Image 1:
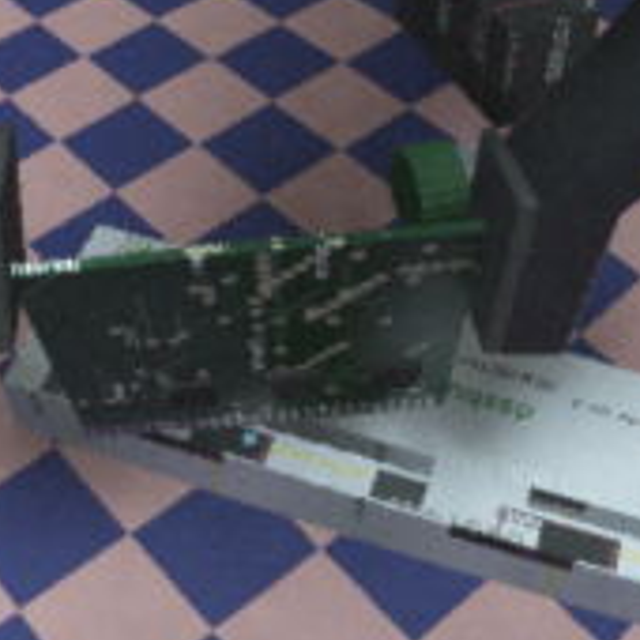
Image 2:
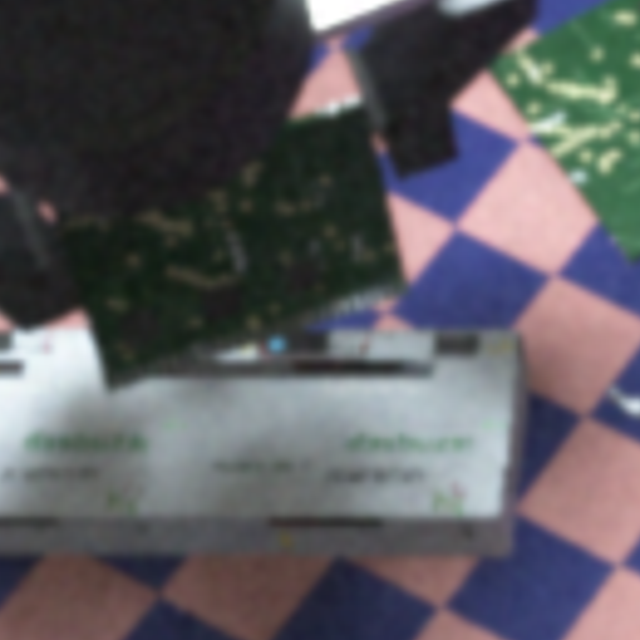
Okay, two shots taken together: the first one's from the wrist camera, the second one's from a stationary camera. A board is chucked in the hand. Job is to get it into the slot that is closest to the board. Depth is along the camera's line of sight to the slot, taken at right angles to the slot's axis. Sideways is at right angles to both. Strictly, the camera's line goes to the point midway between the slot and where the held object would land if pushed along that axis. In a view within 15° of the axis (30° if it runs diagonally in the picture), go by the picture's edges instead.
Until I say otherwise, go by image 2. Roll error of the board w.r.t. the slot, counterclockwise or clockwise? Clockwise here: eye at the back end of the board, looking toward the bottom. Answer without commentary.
Counterclockwise
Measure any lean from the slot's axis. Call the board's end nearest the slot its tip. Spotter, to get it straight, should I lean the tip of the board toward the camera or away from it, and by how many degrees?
Away from the camera, 10°
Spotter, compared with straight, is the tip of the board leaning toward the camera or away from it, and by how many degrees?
Toward the camera, 10°
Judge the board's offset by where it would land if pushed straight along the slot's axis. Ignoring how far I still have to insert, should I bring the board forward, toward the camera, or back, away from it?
I should bring it forward.
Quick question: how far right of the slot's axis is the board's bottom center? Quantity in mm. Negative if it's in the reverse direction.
-0.5
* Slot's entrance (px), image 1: (260, 415)
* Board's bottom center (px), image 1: (264, 418)
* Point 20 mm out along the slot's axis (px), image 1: (259, 336)
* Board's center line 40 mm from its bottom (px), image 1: (249, 280)
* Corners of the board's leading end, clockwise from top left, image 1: (92, 428), (436, 397), (437, 407), (92, 438)
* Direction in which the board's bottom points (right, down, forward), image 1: [0.14, 0.46, 0.87]
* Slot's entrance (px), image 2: (273, 369)
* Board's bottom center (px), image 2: (260, 340)
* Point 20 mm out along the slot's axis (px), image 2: (251, 306)
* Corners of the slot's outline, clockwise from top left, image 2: (114, 359), (435, 360), (432, 379), (110, 378)
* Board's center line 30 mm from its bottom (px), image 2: (227, 219)
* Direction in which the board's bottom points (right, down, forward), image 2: [0.03, 0.72, 0.69]
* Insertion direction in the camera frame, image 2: [0.00, 0.60, 0.80]
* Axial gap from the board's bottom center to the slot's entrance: 4.5 mm
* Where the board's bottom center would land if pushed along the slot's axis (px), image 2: (264, 354)
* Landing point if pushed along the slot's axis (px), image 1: (265, 434)
